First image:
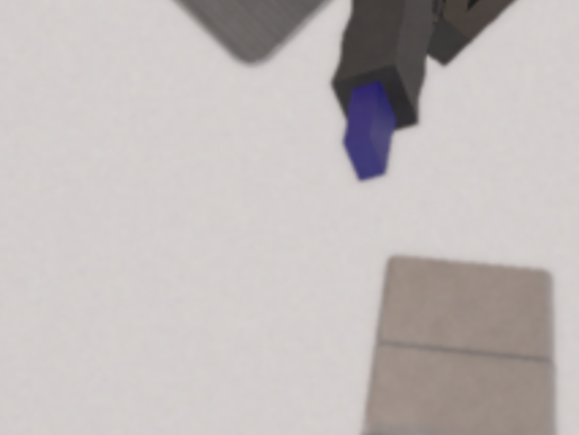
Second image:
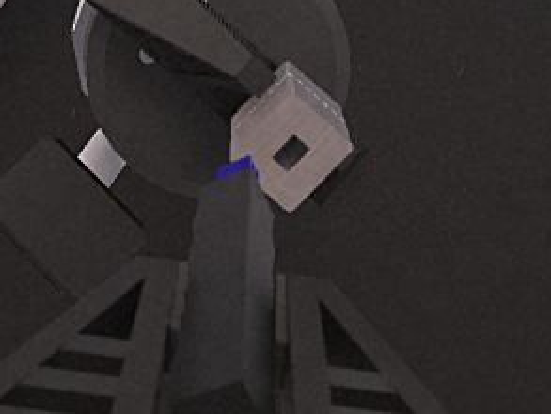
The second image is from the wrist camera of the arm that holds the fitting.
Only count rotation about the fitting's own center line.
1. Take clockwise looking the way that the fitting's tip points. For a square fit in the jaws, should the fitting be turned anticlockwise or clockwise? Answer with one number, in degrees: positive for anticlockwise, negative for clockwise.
-30

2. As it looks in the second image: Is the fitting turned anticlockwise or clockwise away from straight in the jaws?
Anticlockwise

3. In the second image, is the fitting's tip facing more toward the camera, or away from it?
Away

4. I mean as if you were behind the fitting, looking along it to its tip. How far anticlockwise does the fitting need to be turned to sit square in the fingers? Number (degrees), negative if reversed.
-30
